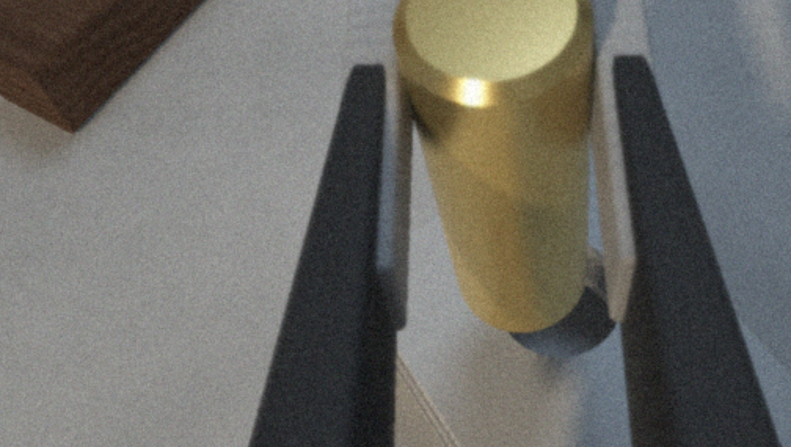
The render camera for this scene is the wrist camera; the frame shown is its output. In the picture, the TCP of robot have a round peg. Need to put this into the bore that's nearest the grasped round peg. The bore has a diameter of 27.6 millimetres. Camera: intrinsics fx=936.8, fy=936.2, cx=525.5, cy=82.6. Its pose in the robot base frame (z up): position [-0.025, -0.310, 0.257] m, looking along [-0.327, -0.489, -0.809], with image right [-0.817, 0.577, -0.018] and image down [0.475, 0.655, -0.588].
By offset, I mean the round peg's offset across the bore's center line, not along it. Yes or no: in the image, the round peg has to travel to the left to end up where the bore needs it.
No
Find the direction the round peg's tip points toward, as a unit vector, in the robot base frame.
[-0.04, -0.01, -1.00]
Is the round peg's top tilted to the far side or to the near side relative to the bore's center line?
near side
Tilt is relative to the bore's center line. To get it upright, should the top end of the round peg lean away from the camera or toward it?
away
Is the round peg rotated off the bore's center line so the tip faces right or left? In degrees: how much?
right, 1 deg
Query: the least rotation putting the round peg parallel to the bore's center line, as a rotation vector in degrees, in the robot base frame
[0, -2, 0]
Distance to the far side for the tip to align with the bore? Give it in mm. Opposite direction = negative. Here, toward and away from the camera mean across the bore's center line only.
5.7
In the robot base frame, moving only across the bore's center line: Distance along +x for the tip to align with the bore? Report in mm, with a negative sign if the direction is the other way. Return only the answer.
-9.4
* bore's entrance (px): [559, 295]
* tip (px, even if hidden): [522, 273]
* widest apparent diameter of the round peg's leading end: 108 px
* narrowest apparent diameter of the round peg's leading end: 101 px
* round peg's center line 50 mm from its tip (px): [506, 139]
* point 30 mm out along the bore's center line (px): [560, 231]
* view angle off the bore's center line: 23 deg
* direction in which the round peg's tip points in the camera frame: [0.04, 0.57, 0.82]
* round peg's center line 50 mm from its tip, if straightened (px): [515, 131]
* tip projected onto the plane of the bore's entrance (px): [524, 320]
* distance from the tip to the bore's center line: 9.4 mm
